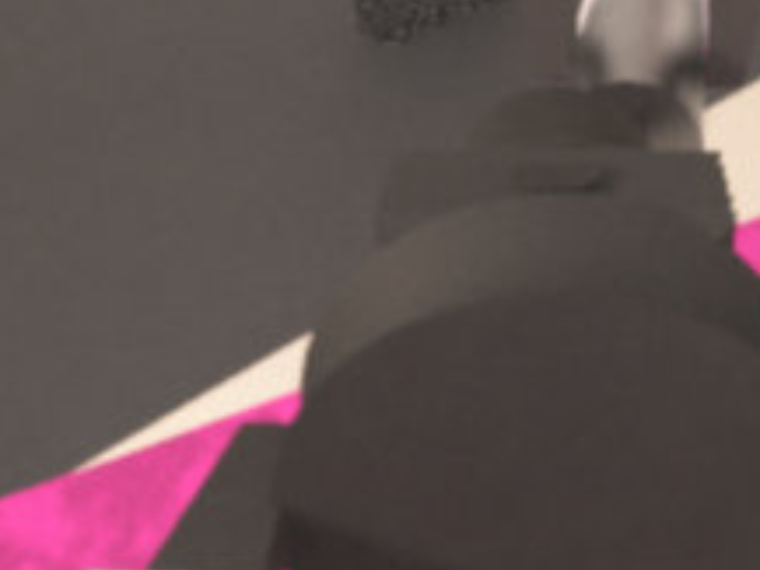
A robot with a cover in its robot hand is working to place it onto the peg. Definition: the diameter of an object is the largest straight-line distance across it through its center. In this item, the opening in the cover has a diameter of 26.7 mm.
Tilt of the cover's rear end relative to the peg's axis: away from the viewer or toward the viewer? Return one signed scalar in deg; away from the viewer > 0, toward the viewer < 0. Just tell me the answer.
-1

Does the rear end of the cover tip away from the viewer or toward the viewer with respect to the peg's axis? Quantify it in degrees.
1 degree toward

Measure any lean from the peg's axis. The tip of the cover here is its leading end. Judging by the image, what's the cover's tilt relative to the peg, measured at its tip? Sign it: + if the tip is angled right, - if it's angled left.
-6°

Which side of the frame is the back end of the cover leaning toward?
Right
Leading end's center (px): [556, 178]
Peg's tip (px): [628, 150]
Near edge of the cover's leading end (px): [571, 86]
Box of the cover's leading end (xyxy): [456, 86, 656, 263]
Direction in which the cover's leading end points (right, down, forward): [-0.02, -0.52, 0.85]
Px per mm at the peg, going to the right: 6.2
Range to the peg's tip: 19.4 cm
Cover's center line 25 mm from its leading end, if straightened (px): [535, 262]
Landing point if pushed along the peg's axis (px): [564, 144]
